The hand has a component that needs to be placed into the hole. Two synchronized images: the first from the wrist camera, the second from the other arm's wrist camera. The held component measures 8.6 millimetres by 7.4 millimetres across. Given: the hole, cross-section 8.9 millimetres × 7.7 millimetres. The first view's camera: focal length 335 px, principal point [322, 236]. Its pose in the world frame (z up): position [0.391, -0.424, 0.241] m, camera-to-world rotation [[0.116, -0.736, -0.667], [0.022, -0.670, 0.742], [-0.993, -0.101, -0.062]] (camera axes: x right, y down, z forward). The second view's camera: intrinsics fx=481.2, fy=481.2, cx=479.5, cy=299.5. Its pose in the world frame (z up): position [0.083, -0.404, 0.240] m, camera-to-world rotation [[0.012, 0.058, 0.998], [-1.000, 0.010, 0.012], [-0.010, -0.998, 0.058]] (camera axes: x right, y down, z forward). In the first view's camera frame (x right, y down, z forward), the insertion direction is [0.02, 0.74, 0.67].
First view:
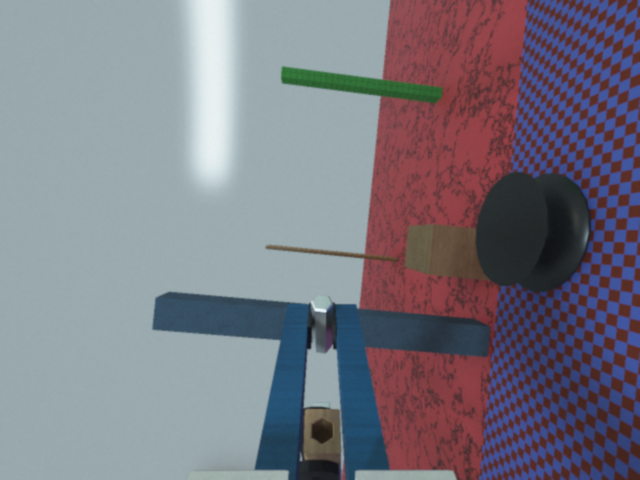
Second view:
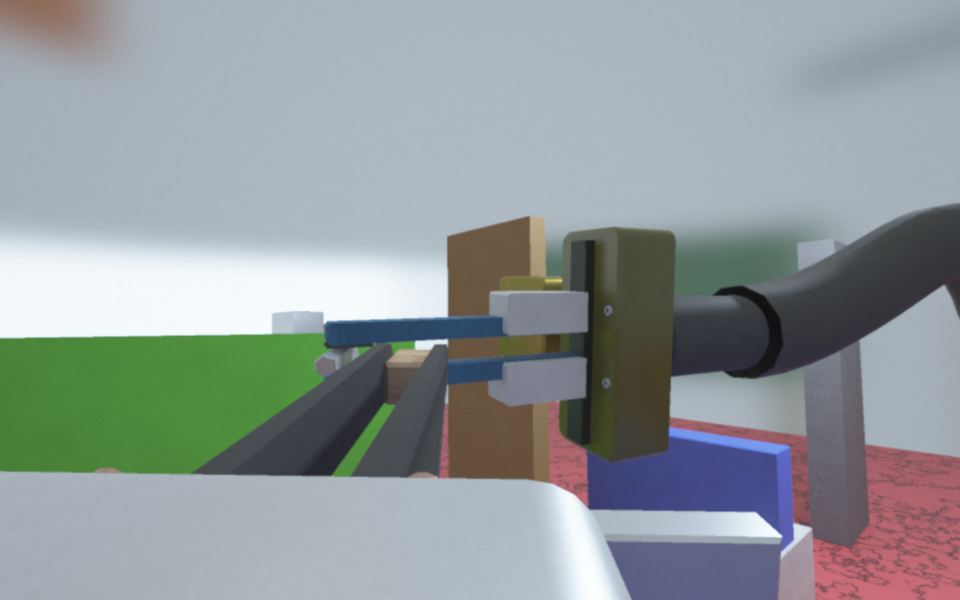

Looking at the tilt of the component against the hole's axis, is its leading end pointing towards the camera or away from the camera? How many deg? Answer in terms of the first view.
0°
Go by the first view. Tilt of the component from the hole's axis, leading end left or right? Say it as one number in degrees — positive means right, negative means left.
-1
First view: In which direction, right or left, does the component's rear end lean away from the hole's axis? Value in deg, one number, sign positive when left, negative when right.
-1
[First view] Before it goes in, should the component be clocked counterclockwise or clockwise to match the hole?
clockwise
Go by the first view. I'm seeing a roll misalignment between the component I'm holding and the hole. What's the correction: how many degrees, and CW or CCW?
21° CW
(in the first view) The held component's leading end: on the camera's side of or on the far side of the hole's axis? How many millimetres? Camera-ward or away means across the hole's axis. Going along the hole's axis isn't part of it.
33.7 mm to the far side
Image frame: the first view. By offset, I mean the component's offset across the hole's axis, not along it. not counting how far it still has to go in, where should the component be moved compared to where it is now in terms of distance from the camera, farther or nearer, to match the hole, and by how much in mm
nearer, 33.7 mm
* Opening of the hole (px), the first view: [322, 430]
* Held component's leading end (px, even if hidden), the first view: [322, 345]
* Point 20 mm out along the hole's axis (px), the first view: [321, 408]
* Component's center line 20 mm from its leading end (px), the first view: [322, 319]
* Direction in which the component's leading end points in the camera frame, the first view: [0.00, 0.74, 0.67]
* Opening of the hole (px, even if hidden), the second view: [418, 368]
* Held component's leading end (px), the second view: [324, 366]
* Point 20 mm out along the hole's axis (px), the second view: [425, 357]
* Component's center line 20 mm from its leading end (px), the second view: [341, 356]
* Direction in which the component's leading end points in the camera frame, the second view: [-0.01, 0.06, -1.00]
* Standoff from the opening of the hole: 0.6 mm
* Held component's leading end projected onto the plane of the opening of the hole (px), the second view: [324, 366]
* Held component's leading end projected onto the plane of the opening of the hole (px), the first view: [322, 346]
